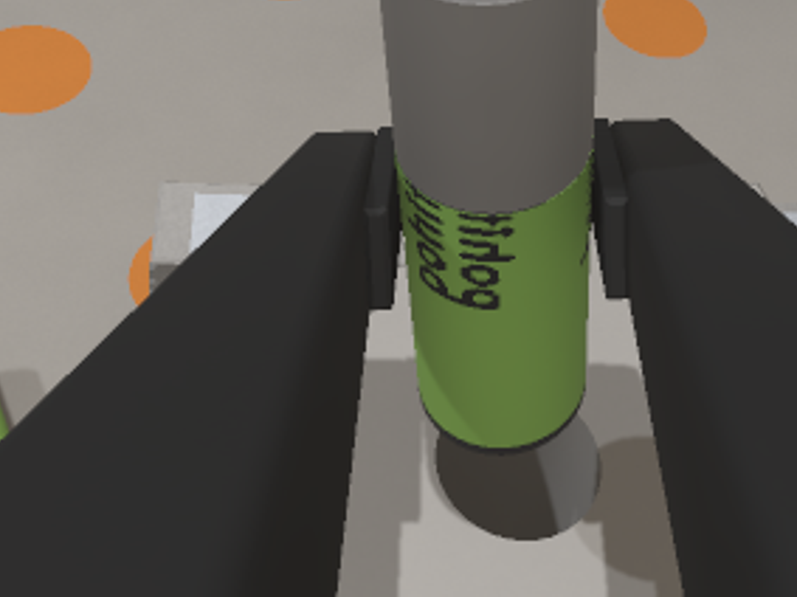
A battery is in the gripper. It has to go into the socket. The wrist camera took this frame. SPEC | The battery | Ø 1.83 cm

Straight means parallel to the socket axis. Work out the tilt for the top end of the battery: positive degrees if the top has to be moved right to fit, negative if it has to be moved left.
+10°
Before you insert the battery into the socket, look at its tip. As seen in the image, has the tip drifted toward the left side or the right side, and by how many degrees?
The right side, 10 degrees
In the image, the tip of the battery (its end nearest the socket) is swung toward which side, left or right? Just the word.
right
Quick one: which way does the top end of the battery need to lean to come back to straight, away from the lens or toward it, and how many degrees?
Away from the lens, 4°
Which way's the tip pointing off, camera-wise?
Away from the camera.
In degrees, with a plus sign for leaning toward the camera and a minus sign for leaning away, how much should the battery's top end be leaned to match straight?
-4°
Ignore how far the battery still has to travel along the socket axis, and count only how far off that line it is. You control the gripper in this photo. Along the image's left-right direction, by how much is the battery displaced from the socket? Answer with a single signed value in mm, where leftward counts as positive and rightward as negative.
+4.5 mm
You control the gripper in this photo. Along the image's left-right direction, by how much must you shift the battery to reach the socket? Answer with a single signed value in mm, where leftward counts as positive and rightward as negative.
-4.5 mm
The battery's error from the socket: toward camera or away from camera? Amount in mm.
Toward camera, 7.8 mm.
